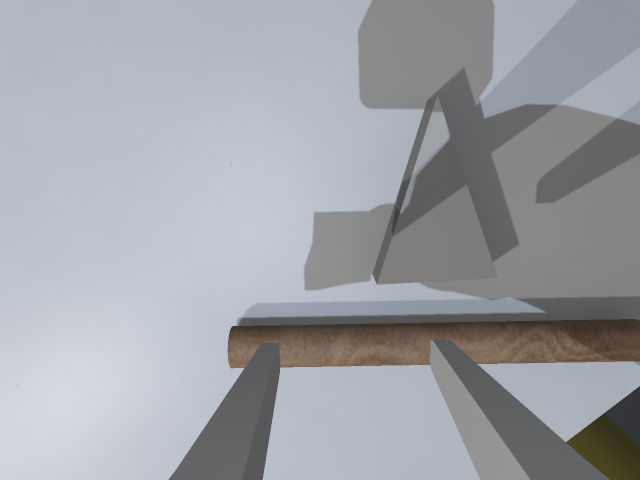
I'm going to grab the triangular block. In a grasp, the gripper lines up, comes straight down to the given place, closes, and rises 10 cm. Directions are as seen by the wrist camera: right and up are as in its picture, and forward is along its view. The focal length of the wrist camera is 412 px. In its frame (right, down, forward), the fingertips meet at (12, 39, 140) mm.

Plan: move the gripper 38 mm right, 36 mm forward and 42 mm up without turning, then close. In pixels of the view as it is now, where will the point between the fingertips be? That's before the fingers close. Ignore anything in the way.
(435, 231)

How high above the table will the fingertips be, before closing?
18 mm

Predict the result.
The fingers miss it, and close on air.
